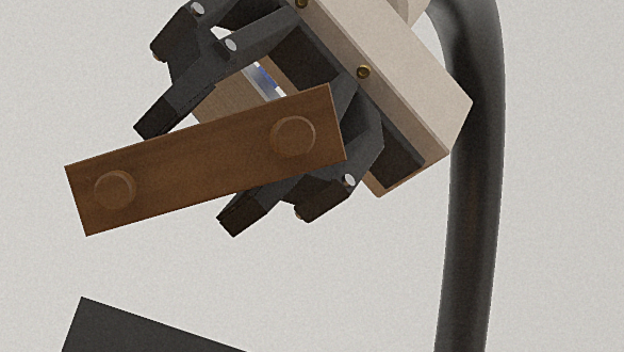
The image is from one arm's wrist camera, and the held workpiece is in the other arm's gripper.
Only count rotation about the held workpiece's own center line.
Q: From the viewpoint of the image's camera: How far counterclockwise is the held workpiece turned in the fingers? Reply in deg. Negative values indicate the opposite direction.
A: -26

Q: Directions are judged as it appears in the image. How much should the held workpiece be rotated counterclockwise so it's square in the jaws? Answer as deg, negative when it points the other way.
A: 26

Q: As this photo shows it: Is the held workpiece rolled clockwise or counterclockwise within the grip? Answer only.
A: clockwise
